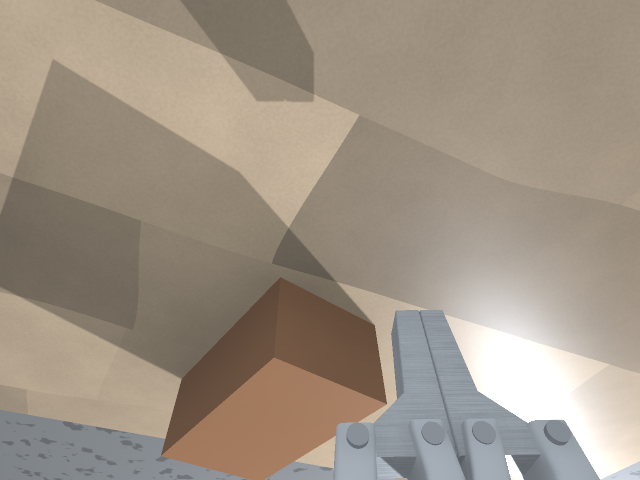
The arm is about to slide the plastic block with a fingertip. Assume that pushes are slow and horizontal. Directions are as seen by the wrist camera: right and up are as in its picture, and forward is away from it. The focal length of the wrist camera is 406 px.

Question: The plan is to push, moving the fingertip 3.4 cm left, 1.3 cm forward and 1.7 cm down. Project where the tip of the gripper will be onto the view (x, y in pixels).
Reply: [296, 368]

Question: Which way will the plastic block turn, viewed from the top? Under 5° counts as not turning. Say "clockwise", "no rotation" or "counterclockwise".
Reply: counterclockwise

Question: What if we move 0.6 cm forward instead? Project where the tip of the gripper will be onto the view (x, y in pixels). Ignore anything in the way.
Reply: [411, 318]

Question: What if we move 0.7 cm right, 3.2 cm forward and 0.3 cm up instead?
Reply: [414, 297]

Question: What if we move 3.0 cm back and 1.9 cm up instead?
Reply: [451, 259]

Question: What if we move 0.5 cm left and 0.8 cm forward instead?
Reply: [393, 317]
